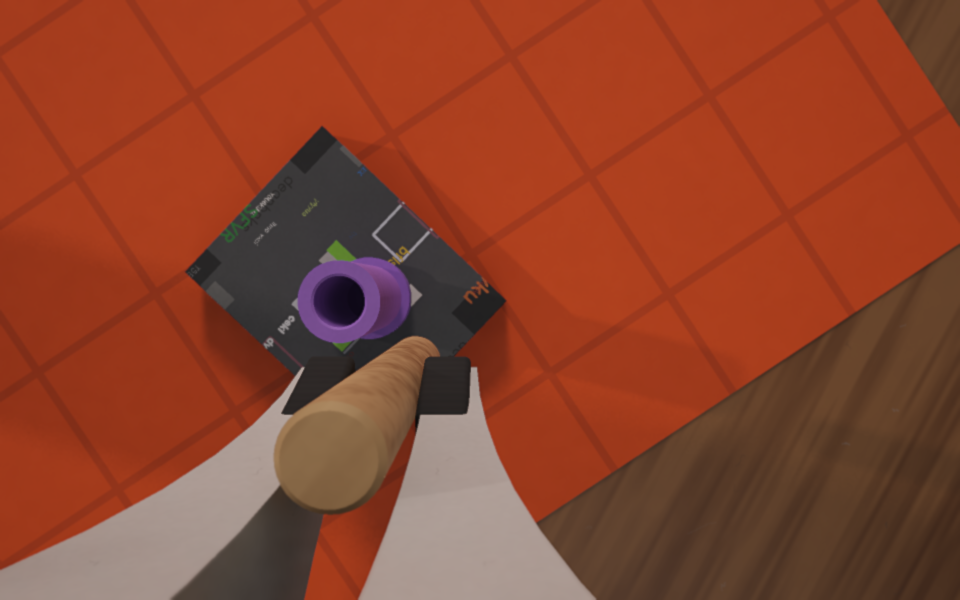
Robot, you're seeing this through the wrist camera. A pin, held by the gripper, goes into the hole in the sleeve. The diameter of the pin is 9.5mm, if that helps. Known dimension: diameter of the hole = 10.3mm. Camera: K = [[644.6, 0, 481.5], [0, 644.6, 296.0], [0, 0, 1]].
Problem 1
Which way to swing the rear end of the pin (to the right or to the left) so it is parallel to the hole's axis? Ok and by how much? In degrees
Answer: 0°
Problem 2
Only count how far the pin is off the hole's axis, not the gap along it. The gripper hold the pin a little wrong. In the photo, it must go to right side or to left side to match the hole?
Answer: Left side
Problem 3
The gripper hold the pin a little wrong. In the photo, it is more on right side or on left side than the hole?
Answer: Right side
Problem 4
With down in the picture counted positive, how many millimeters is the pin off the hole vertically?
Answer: 11.2 mm
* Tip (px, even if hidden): (415, 361)
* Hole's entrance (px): (338, 301)
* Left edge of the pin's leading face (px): (394, 361)
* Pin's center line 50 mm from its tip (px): (369, 413)
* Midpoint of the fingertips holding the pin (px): (391, 385)
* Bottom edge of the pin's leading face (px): (415, 382)
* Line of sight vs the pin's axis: 9°
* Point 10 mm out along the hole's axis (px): (326, 303)
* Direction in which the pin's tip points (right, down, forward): [0.00, -0.02, 1.00]
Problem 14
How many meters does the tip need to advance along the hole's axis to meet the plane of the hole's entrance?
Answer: Unclear when looking along the axis: roughly 0.0000 to 0.0080 m. A look from the side would help.
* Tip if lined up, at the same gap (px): (332, 302)
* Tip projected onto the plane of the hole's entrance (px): (418, 358)
